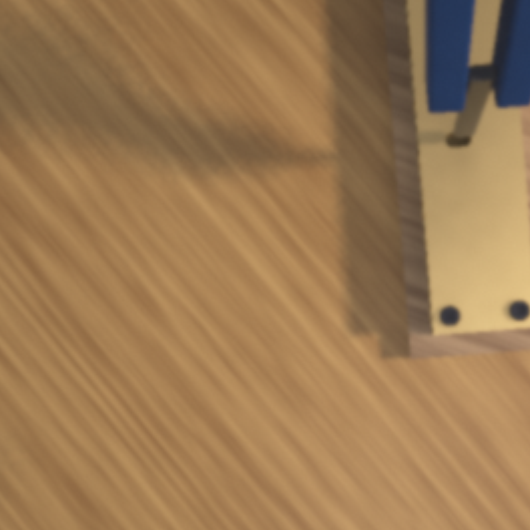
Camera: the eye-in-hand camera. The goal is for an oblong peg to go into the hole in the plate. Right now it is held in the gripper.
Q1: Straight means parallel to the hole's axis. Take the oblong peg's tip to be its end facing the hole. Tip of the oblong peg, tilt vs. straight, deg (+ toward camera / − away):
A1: -2°
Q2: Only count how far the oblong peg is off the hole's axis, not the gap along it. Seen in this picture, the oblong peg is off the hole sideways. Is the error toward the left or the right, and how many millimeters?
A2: Toward the right, 1.2 mm
